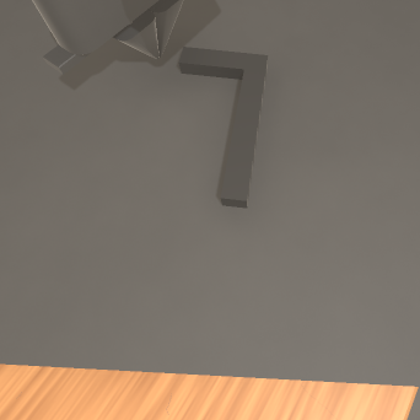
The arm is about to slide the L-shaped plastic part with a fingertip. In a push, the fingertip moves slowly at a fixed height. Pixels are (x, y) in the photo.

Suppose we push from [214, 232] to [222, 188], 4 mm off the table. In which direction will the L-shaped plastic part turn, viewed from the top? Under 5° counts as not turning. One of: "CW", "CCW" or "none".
none
